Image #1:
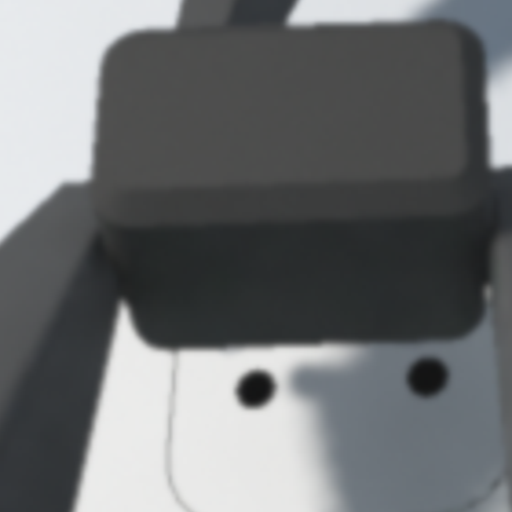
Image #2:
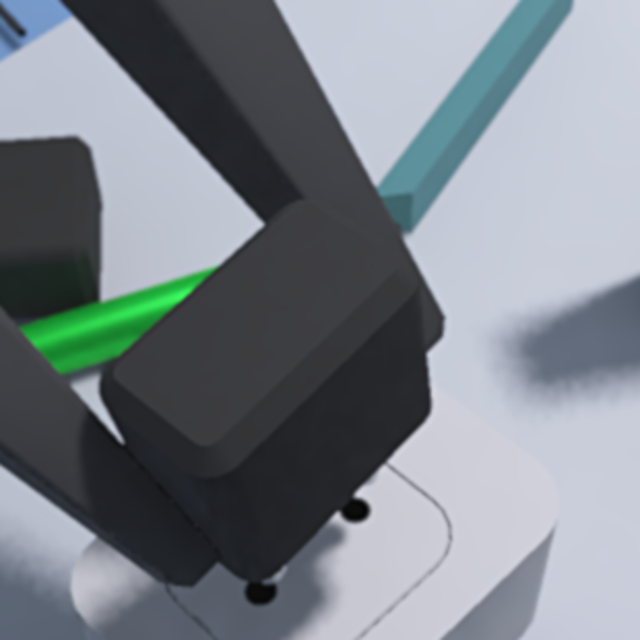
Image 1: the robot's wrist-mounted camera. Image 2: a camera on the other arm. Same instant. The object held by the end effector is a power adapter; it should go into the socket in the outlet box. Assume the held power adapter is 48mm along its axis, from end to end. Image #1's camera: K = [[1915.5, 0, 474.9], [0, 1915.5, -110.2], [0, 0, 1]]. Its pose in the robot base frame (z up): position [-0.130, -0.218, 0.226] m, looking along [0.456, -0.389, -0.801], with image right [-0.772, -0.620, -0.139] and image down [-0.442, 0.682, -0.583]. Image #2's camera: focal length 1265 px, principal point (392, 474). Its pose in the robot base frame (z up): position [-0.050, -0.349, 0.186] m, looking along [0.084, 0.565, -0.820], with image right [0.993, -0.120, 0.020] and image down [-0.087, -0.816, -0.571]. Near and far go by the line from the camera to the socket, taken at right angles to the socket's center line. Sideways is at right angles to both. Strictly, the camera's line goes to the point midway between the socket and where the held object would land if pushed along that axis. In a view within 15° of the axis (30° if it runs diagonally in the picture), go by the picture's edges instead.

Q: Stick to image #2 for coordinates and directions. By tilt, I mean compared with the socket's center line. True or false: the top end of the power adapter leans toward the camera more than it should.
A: True
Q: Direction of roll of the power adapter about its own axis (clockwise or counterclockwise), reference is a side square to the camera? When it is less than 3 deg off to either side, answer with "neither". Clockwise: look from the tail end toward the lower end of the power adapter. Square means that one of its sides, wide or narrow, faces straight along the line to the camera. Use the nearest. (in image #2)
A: Counterclockwise
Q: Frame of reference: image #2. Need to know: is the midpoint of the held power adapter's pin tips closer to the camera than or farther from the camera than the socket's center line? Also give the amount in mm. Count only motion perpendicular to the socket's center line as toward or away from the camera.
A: 1.0 mm closer
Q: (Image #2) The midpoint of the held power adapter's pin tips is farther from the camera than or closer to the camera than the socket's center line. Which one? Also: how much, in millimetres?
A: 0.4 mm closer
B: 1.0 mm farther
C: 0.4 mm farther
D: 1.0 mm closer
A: D
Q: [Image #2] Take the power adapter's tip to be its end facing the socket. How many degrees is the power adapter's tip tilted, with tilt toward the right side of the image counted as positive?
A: 6°
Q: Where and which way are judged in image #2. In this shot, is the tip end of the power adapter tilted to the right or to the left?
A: It's tilted to the right.
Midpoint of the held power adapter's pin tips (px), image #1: (320, 335)
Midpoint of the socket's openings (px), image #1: (341, 383)
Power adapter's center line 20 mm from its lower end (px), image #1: (309, 251)
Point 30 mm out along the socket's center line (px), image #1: (280, 265)
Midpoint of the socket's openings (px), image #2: (309, 549)
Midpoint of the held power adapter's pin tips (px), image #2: (318, 521)
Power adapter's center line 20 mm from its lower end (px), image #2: (296, 450)
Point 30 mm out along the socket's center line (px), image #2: (300, 424)
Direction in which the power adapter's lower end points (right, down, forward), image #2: [0.08, 0.47, 0.88]
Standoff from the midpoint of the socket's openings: 9.0 mm
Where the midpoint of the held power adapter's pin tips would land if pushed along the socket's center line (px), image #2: (319, 555)
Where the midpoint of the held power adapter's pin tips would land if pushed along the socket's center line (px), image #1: (337, 367)
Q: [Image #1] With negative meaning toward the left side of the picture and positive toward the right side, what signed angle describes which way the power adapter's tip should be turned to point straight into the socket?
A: +8°
